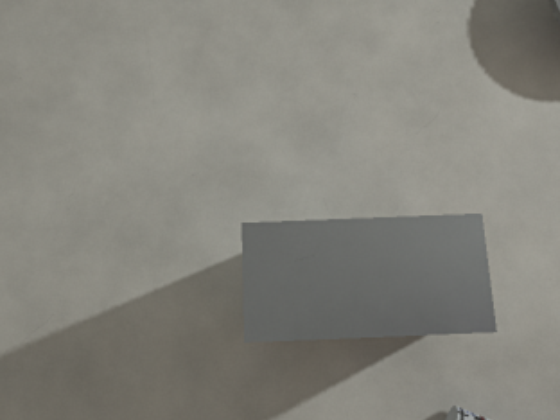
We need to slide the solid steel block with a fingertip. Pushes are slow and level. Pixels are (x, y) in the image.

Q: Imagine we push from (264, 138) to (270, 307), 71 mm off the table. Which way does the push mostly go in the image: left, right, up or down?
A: down

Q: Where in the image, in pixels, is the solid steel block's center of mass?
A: (353, 283)

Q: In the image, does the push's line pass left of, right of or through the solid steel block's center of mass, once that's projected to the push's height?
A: Left of it

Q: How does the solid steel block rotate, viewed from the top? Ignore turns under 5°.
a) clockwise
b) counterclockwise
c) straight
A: b
